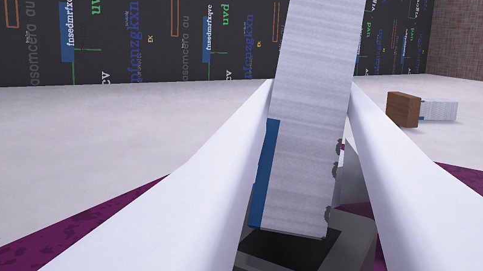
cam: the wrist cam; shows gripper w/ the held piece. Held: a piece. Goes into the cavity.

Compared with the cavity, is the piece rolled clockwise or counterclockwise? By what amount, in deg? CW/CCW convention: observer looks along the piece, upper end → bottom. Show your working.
Across its bottom, its midline runs from x=253, y=218 to x=319, y=229
Matched to the cavity, that would run from x=257, y=215 to x=317, y=233
So it's rolled about 23° counterclockwise
So: 23 degrees counterclockwise
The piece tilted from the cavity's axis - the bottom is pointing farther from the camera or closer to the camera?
Closer
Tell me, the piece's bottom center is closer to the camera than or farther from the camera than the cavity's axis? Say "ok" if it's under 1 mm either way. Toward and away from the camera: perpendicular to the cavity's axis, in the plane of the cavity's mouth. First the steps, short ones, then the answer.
Bottom at x=286, y=224, cavity at x=290, y=239
Gap along the axis ≈ 4.1 mm
Pushed straight in, it lands at x=285, y=235
Its miss has a component of 3.5 px farther from the camera
Scale that way ≈ 1.8 px/mm
Offset = 3.5 / 1.8 = 1.9 mm
So: Farther
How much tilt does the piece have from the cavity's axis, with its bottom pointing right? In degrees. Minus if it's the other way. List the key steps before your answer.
Bottom at x=286, y=224
50 mm back along its center line: x=314, y=71
If it were straight, that would be at x=296, y=67
The difference has a component of 18.2 px right
At about 3.21 px/mm, that's 18.2 / 3.21 = 5.7 mm
Its upper end leans asin(5.7 / 50) = 7° that way, so its bottom points left
So: -7
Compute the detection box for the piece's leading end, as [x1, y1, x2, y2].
[249, 210, 321, 240]
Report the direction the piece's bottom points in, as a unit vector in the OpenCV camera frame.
[-0.18, 0.98, -0.10]
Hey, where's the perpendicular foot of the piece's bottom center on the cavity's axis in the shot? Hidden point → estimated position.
x=291, y=227
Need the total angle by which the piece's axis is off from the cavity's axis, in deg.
17
